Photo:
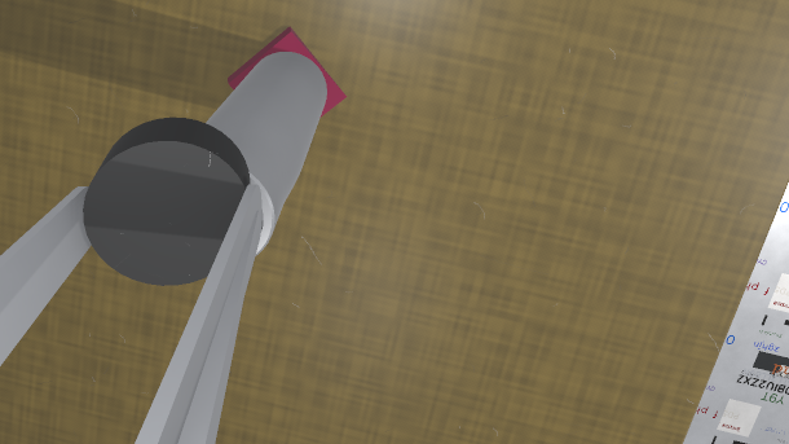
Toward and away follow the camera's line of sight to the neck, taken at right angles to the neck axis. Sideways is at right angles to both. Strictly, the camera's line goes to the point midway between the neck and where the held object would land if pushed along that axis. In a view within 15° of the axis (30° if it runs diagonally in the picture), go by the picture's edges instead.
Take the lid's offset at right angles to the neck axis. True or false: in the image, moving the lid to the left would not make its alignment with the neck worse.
False
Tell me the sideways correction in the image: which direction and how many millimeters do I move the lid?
Right, 13.4 mm
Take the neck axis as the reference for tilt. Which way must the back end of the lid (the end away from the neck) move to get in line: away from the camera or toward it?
Away from the camera
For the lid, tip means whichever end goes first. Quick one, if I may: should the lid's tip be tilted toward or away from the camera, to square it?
Toward
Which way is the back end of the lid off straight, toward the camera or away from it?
Toward the camera, by 8°.
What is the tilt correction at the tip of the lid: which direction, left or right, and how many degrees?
Right, 10°
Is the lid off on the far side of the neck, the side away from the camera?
No
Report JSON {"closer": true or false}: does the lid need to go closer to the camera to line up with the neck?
{"closer": false}
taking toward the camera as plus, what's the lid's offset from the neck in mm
+6.1 mm
